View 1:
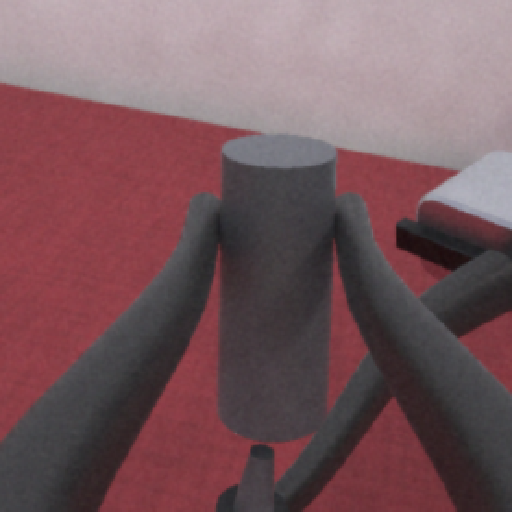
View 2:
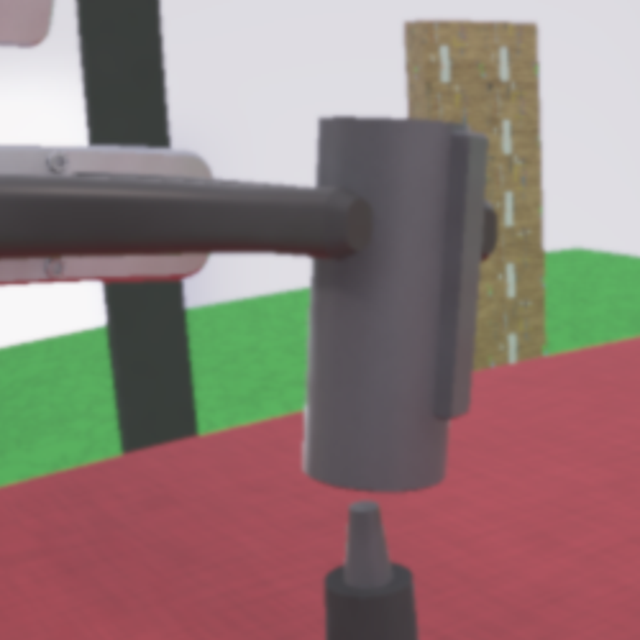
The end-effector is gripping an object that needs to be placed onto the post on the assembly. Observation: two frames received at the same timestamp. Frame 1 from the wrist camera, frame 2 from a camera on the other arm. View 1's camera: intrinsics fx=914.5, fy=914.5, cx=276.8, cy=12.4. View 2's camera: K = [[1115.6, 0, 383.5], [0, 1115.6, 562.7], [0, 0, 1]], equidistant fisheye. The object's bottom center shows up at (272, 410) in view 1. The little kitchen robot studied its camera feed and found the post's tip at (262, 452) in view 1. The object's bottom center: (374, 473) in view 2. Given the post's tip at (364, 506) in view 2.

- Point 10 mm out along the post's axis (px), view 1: (270, 397)
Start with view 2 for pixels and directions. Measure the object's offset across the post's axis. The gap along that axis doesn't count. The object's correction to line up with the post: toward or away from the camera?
Away
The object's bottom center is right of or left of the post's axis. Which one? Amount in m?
0.0017 m right
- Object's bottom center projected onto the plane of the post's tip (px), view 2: (376, 513)
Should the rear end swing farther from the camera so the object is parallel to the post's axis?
No
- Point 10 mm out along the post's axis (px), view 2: (359, 435)
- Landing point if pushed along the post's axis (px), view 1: (267, 440)
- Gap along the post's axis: 0.0056 m
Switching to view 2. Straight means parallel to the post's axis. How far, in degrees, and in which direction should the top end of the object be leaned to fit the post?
6° to the left
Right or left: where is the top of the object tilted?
right
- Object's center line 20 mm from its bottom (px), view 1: (275, 298)
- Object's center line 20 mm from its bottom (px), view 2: (382, 321)
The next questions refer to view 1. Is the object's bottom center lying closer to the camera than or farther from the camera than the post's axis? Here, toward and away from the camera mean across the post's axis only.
Farther
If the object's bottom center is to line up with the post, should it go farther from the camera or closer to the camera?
Closer
